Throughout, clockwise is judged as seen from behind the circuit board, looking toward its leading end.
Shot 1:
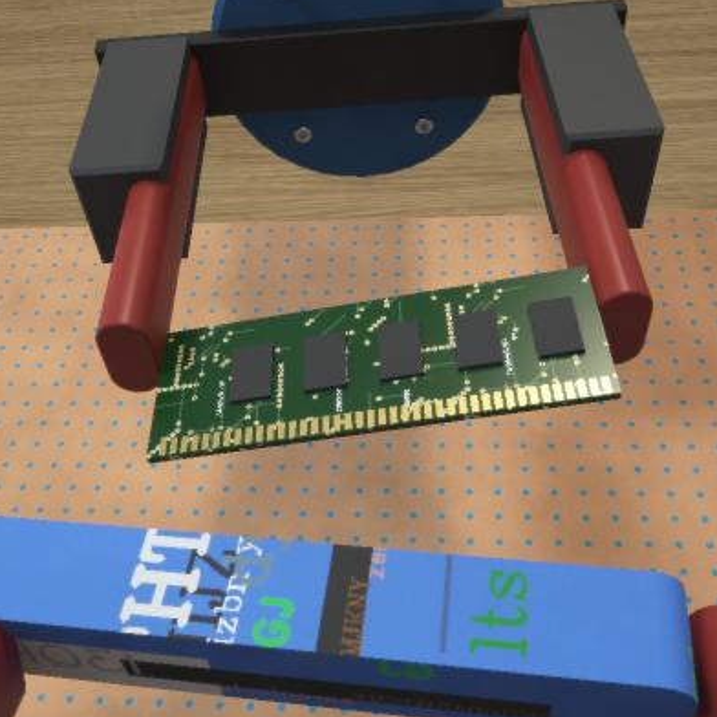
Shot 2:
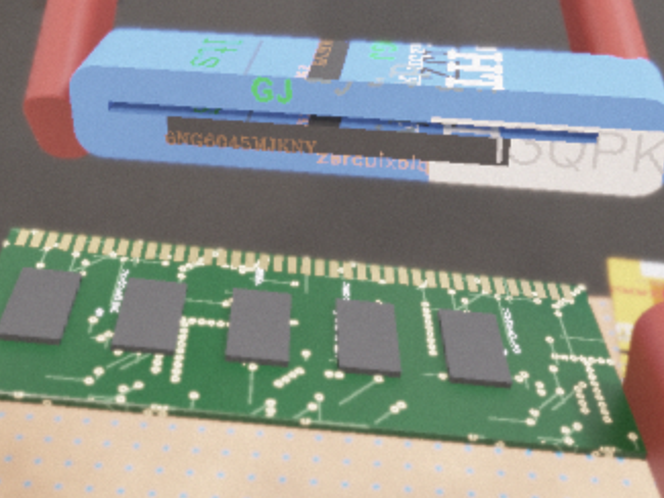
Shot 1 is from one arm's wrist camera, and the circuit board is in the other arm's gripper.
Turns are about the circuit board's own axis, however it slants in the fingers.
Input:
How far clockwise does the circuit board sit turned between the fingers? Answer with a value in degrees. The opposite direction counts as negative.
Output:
8

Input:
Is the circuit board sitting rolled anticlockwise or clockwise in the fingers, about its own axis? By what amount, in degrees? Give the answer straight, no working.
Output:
8 degrees clockwise
